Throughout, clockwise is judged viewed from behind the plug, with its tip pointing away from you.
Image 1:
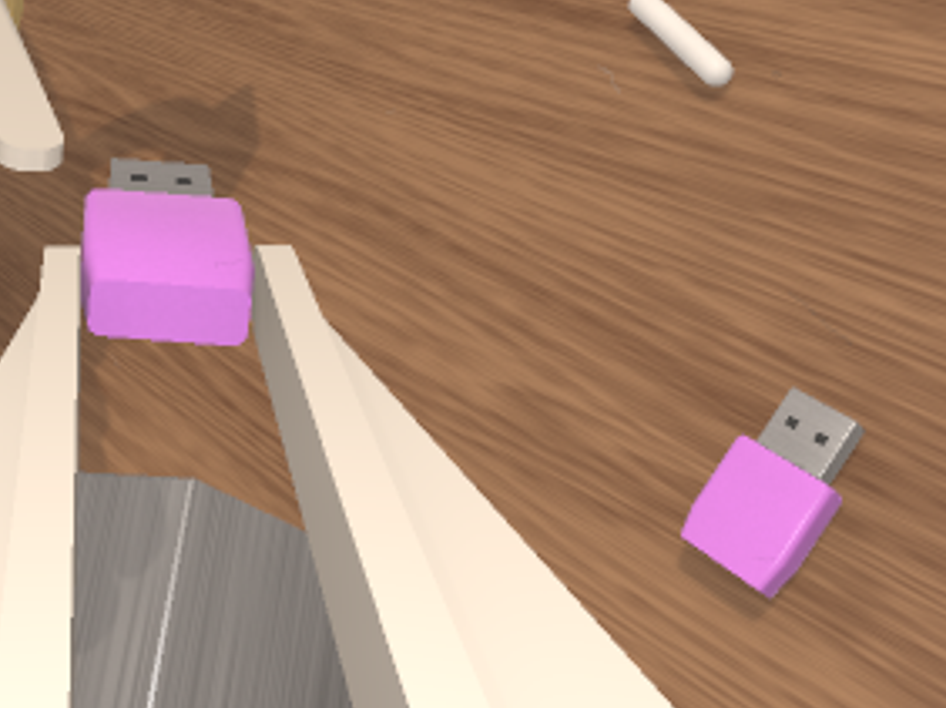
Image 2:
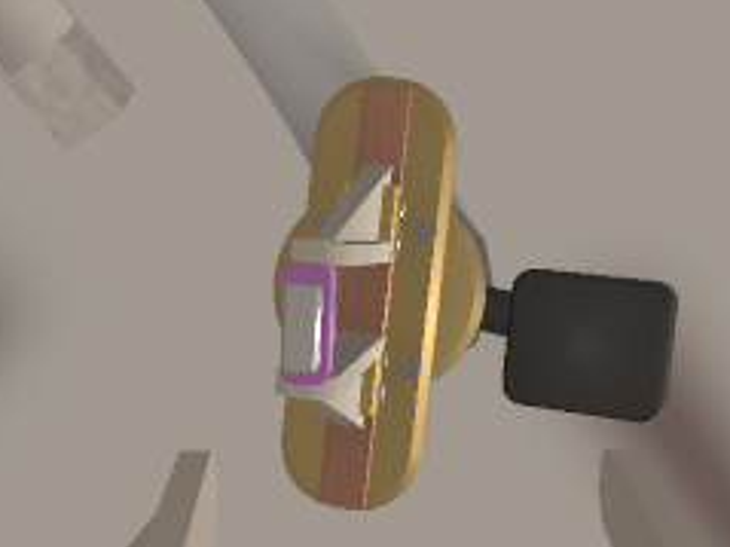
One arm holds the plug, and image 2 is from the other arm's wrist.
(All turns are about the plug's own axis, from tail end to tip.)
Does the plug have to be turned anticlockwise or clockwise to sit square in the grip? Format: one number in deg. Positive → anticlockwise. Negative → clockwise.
+5

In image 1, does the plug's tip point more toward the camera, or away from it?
Away

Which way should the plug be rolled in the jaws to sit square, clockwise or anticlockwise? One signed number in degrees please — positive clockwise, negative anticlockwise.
-5
